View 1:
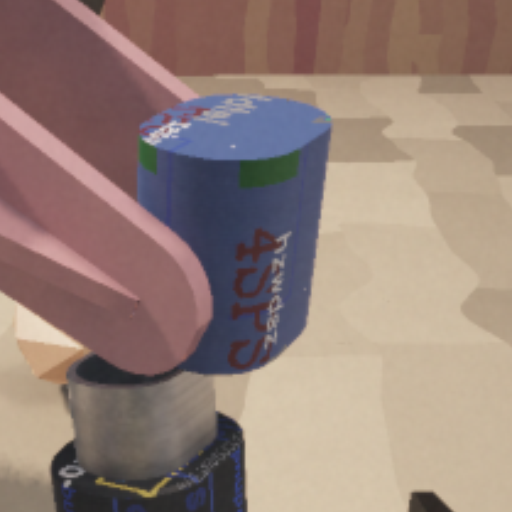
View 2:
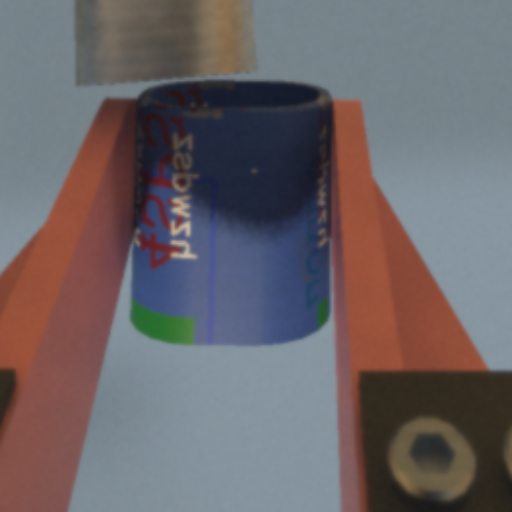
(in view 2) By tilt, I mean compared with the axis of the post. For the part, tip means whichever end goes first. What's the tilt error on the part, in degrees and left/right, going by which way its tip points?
4.0° right
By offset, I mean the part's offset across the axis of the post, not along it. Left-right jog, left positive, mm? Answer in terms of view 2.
8.5 mm
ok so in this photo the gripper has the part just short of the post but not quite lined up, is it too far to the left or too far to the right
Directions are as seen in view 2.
too far to the right
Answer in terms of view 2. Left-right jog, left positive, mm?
8.5 mm
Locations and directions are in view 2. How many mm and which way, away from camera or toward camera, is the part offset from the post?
7.7 mm away from the camera.
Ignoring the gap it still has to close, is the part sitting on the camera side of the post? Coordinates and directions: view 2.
No
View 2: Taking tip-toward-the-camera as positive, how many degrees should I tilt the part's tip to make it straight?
-10.4 degrees
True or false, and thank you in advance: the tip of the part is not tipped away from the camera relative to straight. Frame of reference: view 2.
True
